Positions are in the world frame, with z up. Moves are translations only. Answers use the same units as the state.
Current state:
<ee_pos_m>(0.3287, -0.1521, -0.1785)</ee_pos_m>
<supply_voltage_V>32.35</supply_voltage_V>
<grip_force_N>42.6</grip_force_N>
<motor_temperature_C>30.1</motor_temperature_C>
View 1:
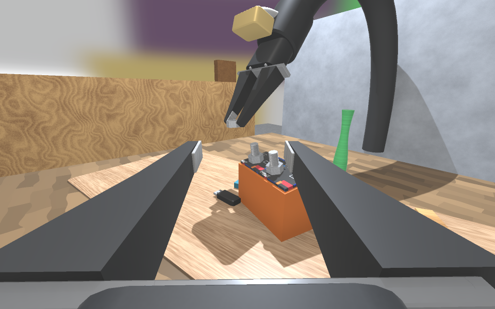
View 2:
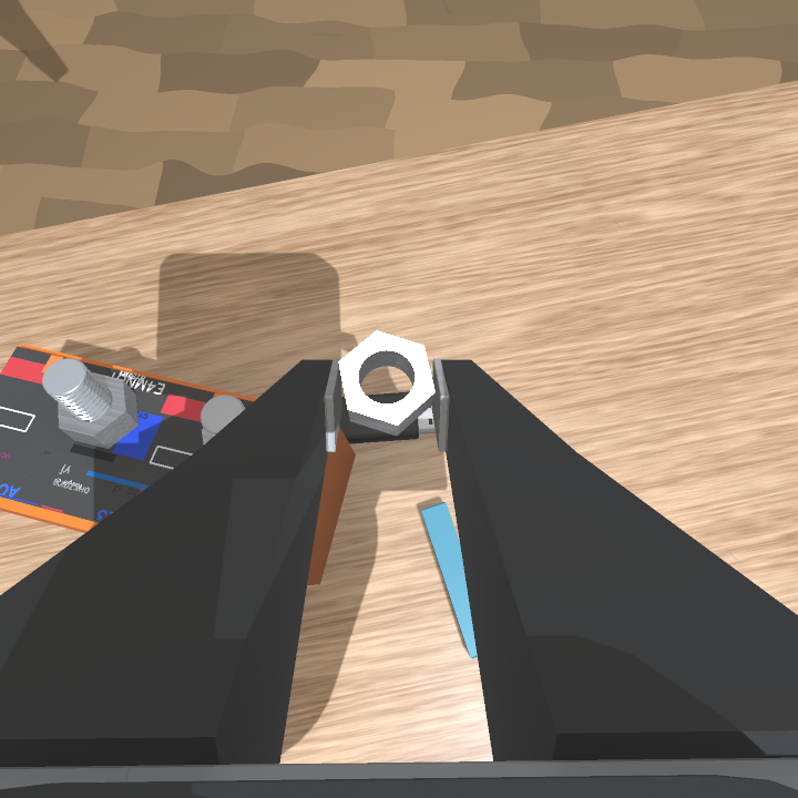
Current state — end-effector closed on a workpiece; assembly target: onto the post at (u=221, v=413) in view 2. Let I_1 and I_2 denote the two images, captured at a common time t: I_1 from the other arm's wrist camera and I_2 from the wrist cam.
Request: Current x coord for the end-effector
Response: 0.3287 m
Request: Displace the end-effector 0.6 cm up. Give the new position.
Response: (0.3287, -0.1521, -0.1725)
